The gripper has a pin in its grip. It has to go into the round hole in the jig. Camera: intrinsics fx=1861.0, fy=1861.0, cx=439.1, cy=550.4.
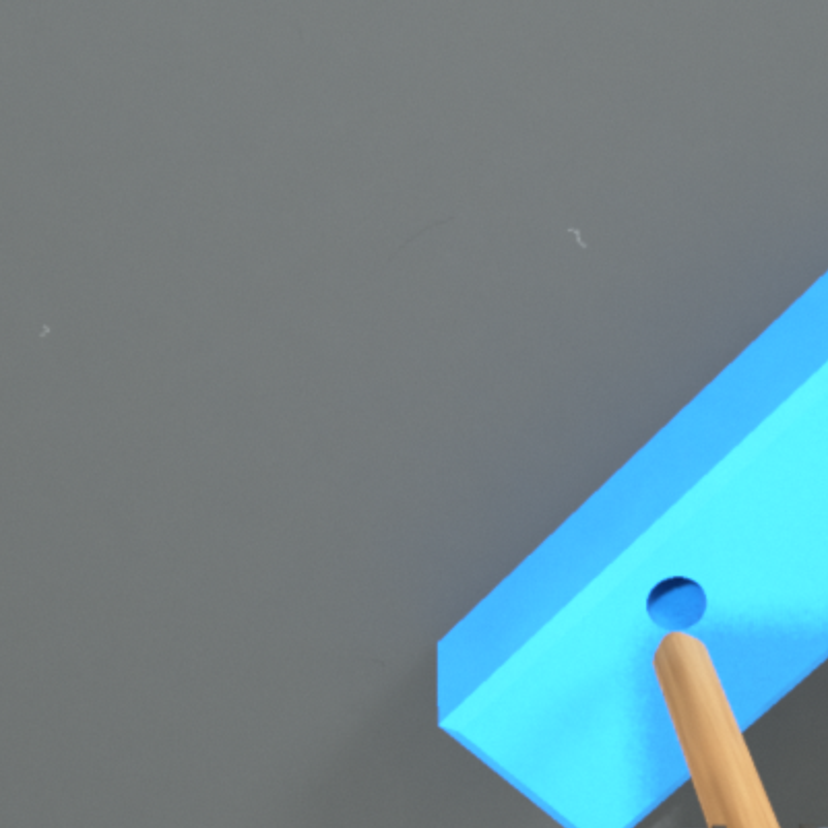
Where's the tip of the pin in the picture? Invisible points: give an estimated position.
(674, 644)

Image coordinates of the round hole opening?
(676, 603)

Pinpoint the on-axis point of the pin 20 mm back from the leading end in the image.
(706, 728)

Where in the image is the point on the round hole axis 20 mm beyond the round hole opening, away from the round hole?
(698, 681)

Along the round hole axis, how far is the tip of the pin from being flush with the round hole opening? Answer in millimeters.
6 mm

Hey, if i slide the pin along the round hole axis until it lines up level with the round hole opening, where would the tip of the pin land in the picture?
(668, 620)

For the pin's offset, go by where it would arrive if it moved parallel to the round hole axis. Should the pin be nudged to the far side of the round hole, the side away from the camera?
No

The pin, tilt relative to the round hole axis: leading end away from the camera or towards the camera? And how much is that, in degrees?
1 deg towards

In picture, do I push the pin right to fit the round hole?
Yes

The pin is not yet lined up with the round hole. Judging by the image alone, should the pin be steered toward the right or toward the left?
Toward the right

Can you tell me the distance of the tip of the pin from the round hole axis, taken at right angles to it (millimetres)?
2
